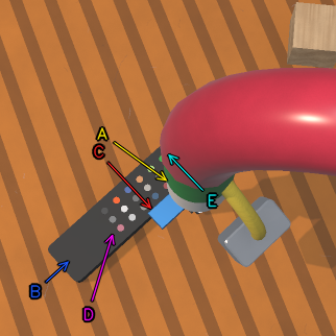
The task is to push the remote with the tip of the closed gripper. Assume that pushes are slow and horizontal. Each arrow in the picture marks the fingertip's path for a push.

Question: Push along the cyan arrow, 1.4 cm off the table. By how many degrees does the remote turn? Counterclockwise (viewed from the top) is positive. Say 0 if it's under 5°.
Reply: 21
